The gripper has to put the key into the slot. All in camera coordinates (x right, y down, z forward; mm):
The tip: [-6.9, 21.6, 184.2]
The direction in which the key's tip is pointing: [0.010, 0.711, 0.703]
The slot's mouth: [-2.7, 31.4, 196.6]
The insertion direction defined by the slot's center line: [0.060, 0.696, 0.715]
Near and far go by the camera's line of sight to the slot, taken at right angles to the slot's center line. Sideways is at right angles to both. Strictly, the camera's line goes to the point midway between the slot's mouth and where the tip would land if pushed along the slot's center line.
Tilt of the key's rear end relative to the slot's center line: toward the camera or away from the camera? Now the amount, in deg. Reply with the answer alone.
1 degree away
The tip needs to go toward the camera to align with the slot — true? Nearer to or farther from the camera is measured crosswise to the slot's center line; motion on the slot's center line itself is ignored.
No
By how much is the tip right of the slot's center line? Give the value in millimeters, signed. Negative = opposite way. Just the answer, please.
-3
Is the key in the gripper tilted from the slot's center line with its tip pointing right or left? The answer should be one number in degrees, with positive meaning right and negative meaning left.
-3
